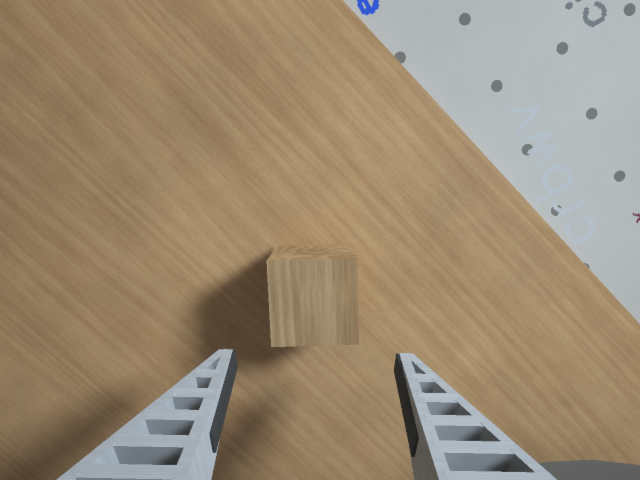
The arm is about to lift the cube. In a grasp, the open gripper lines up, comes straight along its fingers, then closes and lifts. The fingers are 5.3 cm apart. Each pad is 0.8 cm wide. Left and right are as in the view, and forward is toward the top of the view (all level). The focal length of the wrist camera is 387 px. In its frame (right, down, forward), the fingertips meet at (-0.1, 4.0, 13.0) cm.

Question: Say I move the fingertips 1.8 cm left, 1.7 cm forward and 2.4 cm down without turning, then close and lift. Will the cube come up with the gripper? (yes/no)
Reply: no

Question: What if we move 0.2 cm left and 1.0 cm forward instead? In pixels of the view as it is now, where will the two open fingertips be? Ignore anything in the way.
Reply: (229, 328) and (388, 332)
